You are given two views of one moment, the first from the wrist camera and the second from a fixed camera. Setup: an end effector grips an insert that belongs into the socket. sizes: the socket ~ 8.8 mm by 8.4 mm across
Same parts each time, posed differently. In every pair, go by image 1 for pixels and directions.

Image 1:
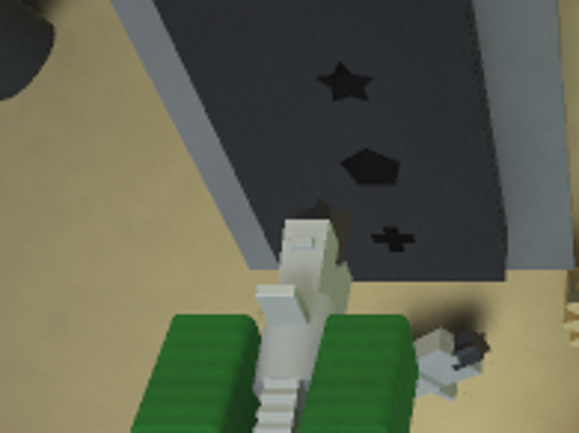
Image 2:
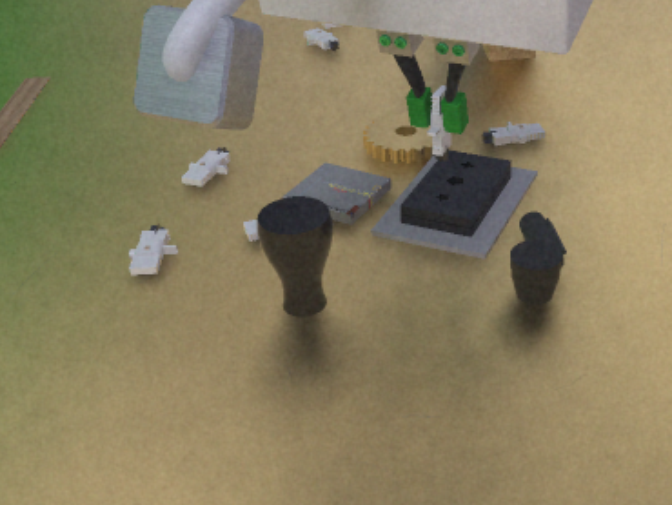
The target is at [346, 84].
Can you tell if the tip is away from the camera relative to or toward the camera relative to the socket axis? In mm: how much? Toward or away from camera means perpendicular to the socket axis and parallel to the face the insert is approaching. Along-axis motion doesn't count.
0.0 mm
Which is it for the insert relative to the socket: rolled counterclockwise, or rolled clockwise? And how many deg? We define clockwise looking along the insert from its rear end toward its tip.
0°
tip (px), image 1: [325, 215]

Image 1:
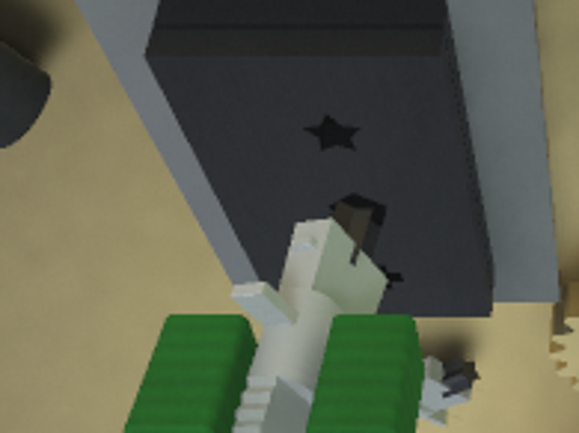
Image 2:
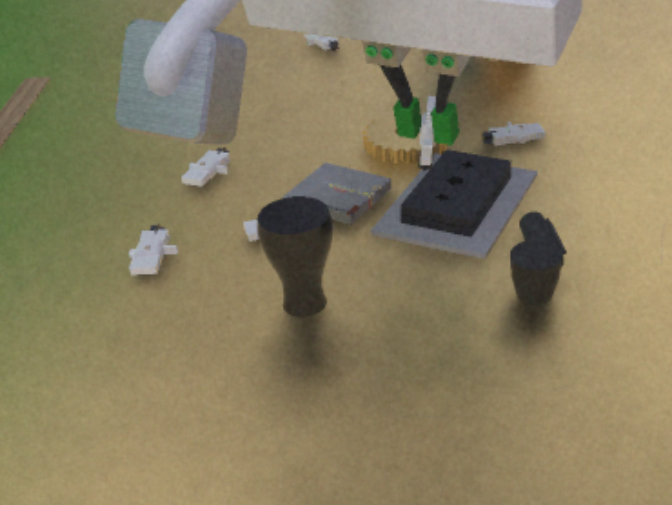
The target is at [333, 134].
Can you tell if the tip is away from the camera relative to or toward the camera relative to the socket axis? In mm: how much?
toward, 9.0 mm
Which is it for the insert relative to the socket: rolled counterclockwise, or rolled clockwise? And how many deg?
counterclockwise, 21°
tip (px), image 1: [354, 217]
